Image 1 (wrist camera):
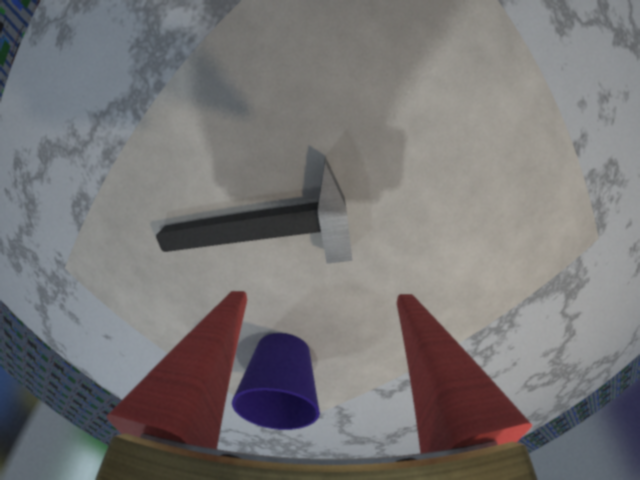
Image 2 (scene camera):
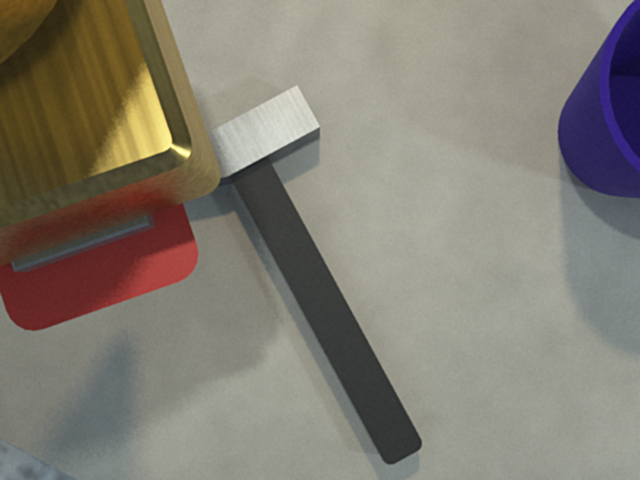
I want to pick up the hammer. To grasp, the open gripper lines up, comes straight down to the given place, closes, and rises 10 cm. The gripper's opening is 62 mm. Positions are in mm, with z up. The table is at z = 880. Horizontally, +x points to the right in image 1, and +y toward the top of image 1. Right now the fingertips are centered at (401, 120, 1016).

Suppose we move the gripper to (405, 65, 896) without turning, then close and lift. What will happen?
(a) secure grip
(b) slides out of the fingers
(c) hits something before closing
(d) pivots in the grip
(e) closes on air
a

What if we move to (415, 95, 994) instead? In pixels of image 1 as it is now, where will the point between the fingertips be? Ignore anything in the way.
(348, 307)

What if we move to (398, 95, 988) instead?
(315, 300)

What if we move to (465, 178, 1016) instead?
(501, 165)

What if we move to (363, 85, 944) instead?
(265, 268)

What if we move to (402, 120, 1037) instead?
(324, 337)

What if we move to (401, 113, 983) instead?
(322, 268)

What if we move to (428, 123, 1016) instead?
(388, 291)

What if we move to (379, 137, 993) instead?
(271, 233)
